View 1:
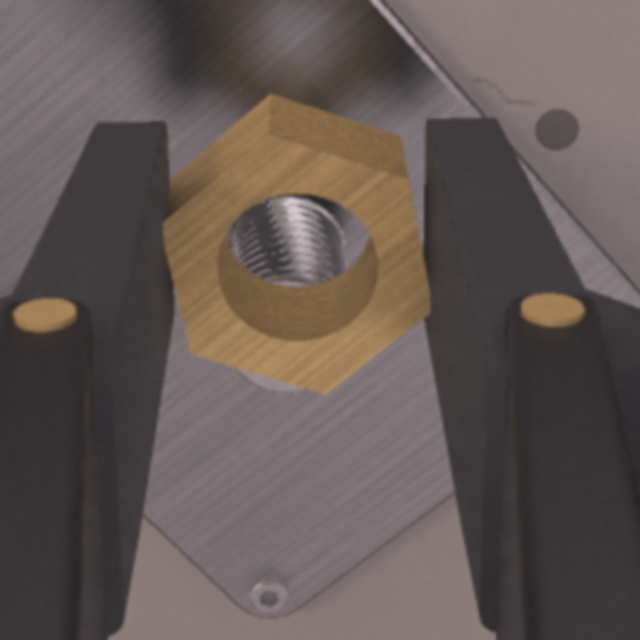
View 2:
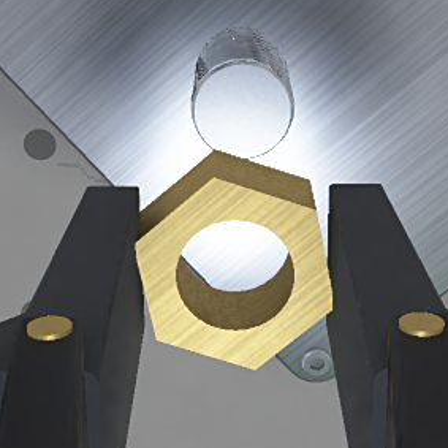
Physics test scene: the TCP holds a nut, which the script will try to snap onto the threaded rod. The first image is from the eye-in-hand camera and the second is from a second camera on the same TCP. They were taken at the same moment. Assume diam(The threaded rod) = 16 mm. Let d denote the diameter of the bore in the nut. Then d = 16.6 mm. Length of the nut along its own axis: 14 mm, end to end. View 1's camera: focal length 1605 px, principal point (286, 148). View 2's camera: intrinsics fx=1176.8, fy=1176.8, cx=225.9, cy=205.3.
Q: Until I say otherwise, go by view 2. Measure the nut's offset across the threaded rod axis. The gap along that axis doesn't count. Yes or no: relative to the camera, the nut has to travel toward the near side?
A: Yes
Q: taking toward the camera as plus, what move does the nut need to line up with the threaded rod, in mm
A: +18.0 mm
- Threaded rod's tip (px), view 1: (286, 337)
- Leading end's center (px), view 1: (297, 218)
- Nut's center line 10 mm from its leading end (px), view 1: (297, 254)
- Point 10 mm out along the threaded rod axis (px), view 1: (286, 376)
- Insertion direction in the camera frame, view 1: [0.00, -0.34, 0.94]
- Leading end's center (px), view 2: (234, 240)
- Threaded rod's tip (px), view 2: (242, 111)
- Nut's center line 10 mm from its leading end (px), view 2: (234, 266)
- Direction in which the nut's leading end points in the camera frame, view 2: [0.00, -0.34, 0.94]
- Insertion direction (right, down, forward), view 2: [0.00, -0.34, 0.94]
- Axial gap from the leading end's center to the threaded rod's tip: 7.1 mm
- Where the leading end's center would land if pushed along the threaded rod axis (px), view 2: (234, 224)
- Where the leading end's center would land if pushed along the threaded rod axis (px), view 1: (297, 194)
